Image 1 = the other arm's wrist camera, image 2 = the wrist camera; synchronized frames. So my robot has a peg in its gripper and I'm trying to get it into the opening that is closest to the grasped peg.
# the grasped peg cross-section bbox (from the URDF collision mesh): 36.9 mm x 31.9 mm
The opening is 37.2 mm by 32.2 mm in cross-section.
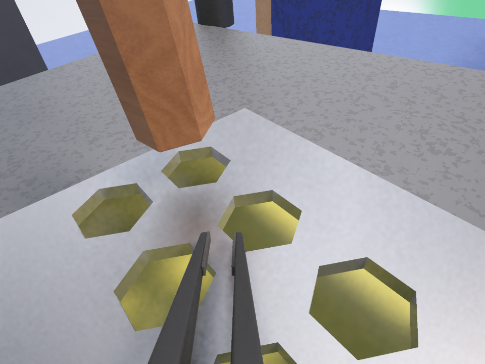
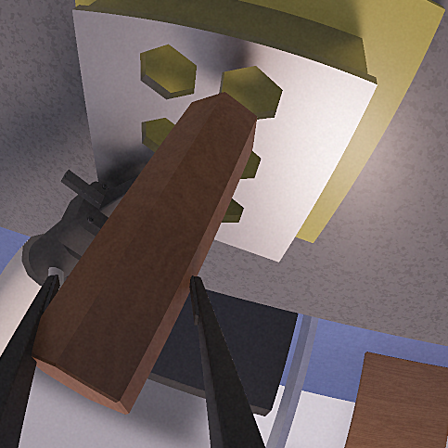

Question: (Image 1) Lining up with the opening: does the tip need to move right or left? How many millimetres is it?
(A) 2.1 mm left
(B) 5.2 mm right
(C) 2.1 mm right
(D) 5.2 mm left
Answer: B
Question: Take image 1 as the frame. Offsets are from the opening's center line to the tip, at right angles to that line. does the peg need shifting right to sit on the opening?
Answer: yes
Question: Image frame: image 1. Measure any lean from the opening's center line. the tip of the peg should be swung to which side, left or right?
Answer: left
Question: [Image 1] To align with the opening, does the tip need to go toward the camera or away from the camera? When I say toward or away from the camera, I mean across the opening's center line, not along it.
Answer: Away
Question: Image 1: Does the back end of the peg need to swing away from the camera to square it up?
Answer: No
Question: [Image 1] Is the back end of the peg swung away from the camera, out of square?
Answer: Yes
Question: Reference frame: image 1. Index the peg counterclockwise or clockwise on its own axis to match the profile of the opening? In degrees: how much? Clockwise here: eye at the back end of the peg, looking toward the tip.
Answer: 7° clockwise
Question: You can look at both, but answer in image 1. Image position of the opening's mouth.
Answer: [196, 165]
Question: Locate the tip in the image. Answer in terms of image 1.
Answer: [177, 130]
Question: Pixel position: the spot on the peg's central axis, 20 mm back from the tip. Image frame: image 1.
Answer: [163, 88]
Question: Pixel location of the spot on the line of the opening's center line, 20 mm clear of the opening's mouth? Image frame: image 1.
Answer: [189, 133]
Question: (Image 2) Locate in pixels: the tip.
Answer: [223, 124]
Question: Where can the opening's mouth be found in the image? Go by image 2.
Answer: [249, 95]
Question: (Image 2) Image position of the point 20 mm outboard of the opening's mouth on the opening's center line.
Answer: [241, 116]
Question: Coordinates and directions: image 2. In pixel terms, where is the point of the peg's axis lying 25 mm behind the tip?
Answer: [206, 154]
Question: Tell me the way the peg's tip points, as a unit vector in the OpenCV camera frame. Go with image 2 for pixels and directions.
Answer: [0.43, -0.71, 0.56]
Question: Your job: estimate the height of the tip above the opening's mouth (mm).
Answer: 26.0
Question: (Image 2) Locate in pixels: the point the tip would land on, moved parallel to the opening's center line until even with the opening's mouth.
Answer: [235, 95]
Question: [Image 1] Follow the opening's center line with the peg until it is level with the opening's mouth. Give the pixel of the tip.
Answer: [187, 174]
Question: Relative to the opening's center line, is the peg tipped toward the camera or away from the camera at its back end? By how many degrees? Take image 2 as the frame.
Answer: 4° toward
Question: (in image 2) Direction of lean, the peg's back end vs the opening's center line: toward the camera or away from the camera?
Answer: Toward
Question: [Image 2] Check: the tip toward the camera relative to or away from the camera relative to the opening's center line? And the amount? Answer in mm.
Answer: 3.8 mm away
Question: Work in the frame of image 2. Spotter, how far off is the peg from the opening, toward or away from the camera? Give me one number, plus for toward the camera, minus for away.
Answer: -3.8 mm
